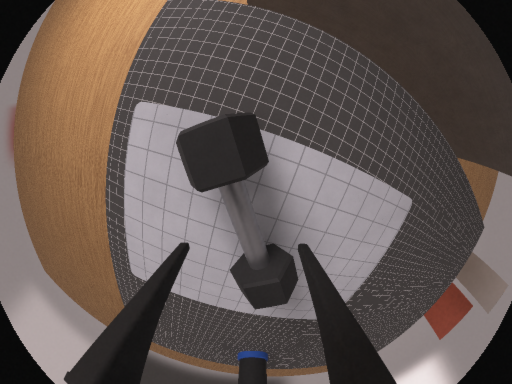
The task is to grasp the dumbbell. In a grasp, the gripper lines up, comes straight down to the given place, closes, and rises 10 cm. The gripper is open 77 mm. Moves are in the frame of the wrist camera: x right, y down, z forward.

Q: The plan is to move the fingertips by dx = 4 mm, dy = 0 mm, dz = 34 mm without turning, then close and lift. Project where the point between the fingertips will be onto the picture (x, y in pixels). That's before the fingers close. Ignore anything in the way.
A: (249, 235)

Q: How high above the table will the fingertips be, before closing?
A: 50 mm

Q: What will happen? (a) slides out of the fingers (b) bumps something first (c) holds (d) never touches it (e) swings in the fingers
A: d
